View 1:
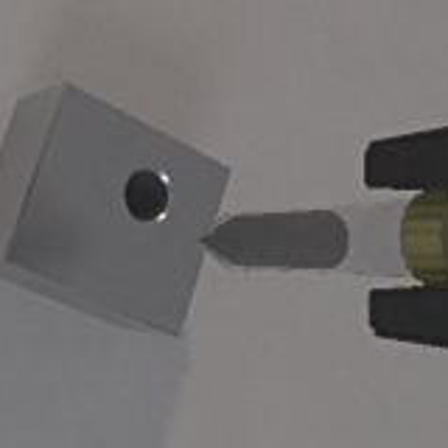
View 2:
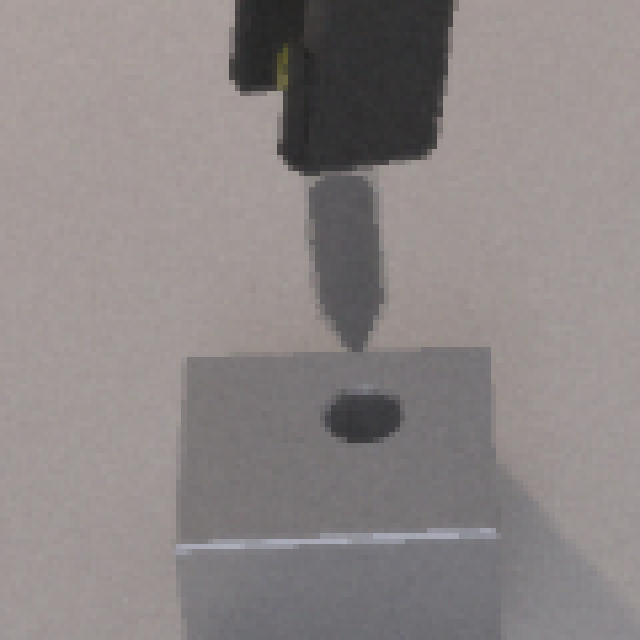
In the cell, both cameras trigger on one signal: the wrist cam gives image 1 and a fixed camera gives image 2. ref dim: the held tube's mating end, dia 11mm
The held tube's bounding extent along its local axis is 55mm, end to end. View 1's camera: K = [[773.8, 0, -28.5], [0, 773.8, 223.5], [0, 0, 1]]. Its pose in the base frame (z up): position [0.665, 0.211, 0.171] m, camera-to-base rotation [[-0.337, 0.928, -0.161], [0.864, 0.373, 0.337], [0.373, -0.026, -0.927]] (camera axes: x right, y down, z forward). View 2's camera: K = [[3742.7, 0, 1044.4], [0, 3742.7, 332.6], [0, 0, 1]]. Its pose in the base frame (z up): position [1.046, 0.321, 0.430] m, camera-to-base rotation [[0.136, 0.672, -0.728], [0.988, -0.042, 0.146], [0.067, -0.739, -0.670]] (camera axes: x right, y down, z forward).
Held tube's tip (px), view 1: [202, 241]
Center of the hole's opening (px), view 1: [148, 195]
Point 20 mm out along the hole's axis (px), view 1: [207, 189]
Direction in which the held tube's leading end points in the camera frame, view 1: [-0.36, 0.03, 0.93]
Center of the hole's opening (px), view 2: [363, 414]
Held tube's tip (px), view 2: [356, 351]
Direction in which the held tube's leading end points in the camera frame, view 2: [-0.05, 0.74, 0.67]
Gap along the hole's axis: 23 mm
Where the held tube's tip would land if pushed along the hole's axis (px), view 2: [364, 464]
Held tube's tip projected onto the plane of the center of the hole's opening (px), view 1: [134, 241]
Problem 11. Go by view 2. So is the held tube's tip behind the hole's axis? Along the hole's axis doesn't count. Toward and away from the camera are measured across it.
No
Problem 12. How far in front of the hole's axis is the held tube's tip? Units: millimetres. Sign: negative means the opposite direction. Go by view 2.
11
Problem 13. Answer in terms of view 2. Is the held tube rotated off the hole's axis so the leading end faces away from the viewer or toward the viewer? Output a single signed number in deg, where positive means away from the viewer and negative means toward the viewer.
0
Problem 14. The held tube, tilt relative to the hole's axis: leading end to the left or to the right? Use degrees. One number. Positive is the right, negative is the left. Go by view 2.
1
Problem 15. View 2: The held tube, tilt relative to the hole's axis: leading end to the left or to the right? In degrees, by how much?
1 degree right
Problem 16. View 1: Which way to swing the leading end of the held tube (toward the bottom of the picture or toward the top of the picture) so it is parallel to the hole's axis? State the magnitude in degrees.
0 degrees
